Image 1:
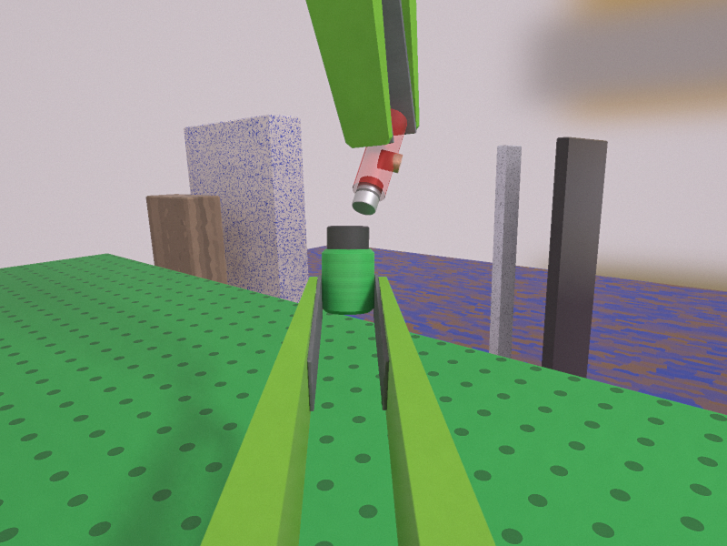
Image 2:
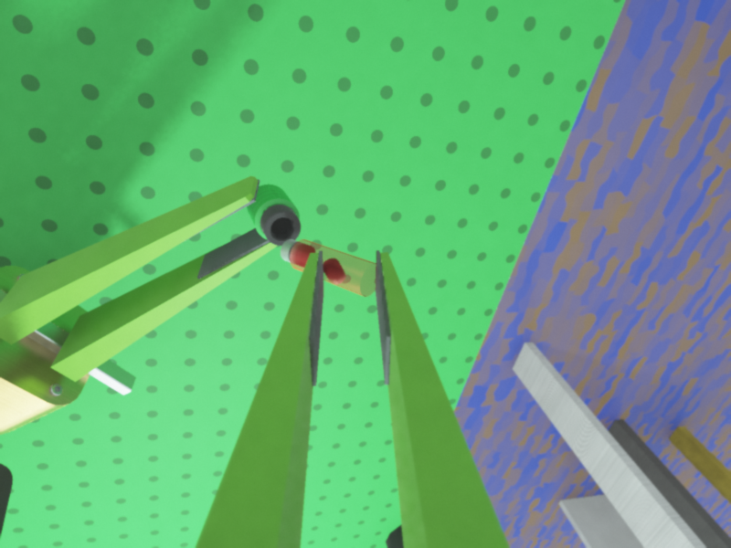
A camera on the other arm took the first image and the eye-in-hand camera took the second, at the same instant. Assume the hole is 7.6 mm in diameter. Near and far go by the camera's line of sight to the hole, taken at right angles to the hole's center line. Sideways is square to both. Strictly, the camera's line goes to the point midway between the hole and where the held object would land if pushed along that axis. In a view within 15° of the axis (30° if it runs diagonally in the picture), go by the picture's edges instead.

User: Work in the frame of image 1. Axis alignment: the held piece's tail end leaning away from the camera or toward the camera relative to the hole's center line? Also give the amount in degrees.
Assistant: away, 27.7°

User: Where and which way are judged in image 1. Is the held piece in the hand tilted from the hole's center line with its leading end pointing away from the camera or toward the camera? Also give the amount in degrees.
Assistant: toward, 27.7°

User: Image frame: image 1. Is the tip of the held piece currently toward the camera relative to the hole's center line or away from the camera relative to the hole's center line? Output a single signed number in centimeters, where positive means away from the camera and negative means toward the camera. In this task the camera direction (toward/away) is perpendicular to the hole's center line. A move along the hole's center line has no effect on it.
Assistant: -0.25

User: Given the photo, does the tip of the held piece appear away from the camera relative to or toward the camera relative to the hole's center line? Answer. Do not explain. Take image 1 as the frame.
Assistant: toward

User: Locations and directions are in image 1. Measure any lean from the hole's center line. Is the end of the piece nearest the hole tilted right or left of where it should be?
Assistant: left

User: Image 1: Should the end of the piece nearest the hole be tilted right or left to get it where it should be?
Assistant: right

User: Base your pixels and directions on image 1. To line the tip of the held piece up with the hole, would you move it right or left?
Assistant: left

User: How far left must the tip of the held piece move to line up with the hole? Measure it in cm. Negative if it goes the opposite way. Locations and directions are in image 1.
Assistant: 0.43
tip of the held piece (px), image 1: (363, 208)
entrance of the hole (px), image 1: (348, 226)
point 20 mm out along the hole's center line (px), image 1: (347, 153)
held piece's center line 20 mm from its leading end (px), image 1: (381, 151)
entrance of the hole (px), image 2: (283, 229)
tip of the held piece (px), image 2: (288, 249)
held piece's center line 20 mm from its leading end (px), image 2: (337, 268)
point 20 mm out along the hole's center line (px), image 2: (299, 256)
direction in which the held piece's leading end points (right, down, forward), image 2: [-0.80, -0.29, 0.52]
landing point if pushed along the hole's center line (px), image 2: (284, 243)
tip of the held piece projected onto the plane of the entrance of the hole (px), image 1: (363, 225)
